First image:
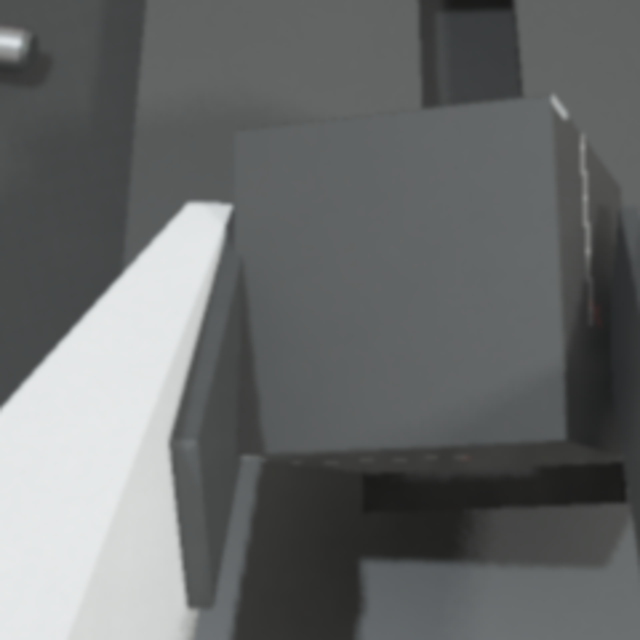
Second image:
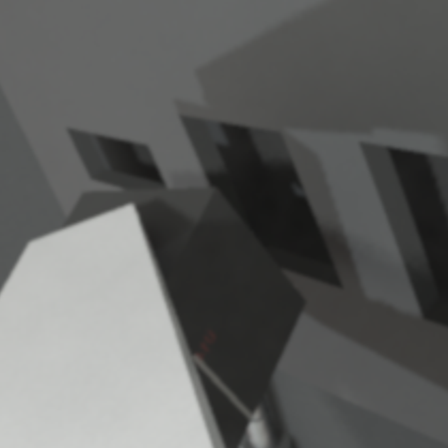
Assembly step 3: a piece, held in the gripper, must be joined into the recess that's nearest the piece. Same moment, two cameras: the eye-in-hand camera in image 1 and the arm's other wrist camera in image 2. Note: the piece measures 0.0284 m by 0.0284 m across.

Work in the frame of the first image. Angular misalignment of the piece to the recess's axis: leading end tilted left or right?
Right
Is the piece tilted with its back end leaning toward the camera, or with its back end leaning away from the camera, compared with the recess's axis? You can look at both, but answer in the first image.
Toward
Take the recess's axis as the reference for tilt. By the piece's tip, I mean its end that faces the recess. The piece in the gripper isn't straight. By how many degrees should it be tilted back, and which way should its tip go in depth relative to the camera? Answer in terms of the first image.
20°, tip toward the camera
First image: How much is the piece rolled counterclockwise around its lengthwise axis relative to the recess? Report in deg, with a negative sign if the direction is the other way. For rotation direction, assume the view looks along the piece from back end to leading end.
-3
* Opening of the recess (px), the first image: (489, 387)
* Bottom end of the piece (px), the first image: (494, 332)
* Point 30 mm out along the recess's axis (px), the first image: (501, 259)
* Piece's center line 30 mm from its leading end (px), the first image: (409, 287)
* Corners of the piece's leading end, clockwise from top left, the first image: (364, 212), (621, 188), (634, 460), (369, 473)
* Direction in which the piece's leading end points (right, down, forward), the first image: [0.28, 0.20, 0.94]
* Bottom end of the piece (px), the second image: (194, 245)
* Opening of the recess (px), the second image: (259, 199)
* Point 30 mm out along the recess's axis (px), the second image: (117, 301)
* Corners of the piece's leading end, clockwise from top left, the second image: (83, 190), (216, 186), (307, 301), (176, 294)
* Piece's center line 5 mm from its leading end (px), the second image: (181, 270)
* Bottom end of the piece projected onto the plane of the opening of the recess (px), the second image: (258, 199)
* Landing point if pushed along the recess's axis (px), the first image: (489, 386)
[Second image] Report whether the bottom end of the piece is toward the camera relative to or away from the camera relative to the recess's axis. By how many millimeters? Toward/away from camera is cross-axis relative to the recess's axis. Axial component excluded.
Away, 0.1 mm
